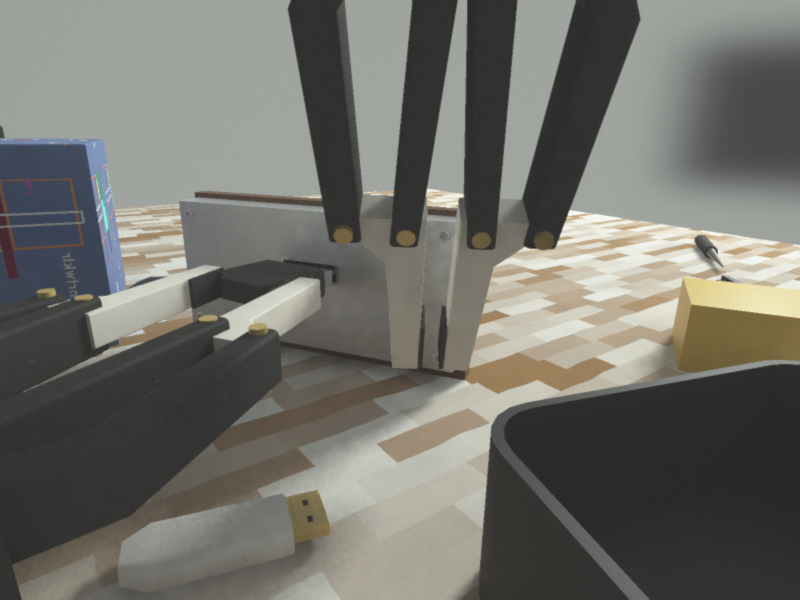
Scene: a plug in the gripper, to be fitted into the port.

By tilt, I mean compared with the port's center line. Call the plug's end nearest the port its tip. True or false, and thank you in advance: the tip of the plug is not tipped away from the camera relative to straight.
True
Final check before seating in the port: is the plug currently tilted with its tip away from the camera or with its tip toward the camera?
It is tilted with its tip 7° toward the camera.
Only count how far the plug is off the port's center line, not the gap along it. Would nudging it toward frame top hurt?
No
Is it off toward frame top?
No
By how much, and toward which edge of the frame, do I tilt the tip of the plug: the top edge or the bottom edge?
6° toward the top edge
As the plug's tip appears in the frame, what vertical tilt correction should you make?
Tip tilted up
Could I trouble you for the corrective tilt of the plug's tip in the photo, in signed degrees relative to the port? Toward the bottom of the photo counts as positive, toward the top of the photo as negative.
-6°
